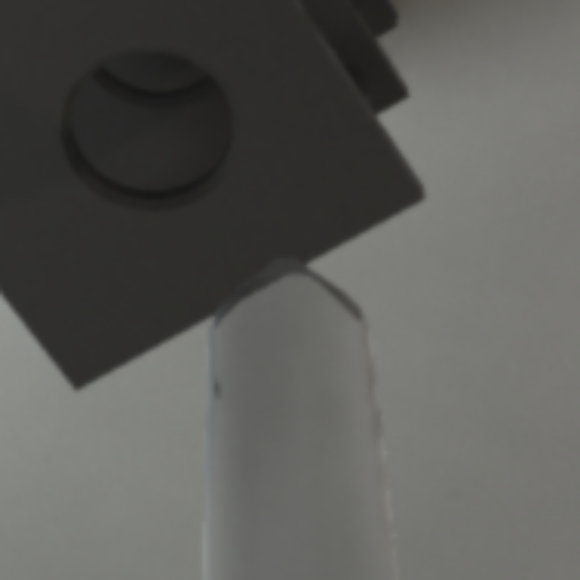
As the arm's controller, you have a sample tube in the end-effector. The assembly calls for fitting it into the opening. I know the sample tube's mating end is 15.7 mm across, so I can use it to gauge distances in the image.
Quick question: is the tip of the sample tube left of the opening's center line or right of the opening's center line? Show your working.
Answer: Leading end at [285, 274], opening at [151, 130]
Gap along the axis ≈ 22.2 mm
Pushed straight in, it lands at [282, 175]
Its miss has a component of 131.6 px right
Scale that way ≈ 9.21 px/mm
Offset = 131.6 / 9.21 = 14.3 mm
Answer: right
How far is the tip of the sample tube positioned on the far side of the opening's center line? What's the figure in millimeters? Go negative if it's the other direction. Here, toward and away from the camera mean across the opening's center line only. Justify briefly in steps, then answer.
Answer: Leading end at [285, 274], opening at [151, 130]
Gap along the axis ≈ 22.2 mm
Pushed straight in, it lands at [282, 175]
Its miss has a component of 42.4 px away from the camera
Scale that way ≈ 8.28 px/mm
Offset = 42.4 / 8.28 = 5.1 mm
Answer: +5.1
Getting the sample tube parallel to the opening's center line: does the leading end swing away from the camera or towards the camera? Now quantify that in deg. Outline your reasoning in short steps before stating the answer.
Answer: If it were straight, the sample tube would be seen about 29° from end-on
It's seen about 29° from end-on
Its tail end leans 29 - 29 = 0°
Answer: 0°
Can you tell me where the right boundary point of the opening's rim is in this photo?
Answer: [233, 132]
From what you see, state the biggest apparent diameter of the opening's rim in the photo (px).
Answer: 164 px
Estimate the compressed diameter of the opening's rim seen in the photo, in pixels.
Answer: 147 px
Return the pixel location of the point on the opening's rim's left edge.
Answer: [69, 128]
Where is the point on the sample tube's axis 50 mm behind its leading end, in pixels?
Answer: [299, 576]
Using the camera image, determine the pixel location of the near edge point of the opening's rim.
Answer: [151, 55]
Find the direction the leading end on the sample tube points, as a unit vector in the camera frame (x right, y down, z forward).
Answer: [0.02, -0.43, 0.90]
